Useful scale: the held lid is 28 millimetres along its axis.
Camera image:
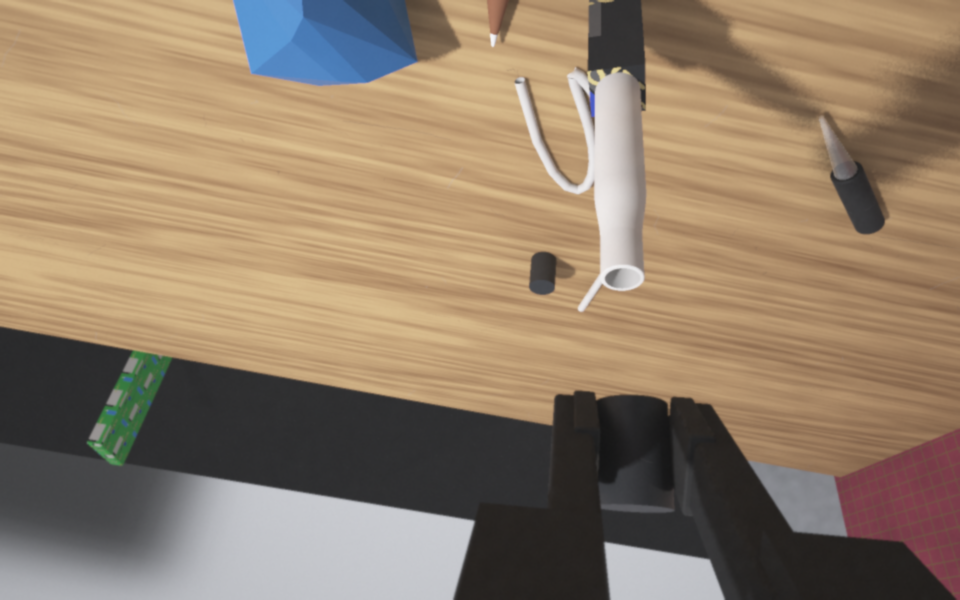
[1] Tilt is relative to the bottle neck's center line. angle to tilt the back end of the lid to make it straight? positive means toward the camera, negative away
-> +10°
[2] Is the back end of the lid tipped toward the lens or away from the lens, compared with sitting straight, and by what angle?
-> Away from the lens, 10°
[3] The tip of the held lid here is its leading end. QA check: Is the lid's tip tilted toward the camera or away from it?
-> The tip is tilted 10° toward the camera.
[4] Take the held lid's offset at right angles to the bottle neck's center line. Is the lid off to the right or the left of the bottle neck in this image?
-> The right
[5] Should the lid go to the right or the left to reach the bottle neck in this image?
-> The left
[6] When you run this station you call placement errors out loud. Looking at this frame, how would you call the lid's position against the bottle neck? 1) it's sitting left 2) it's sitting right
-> 2
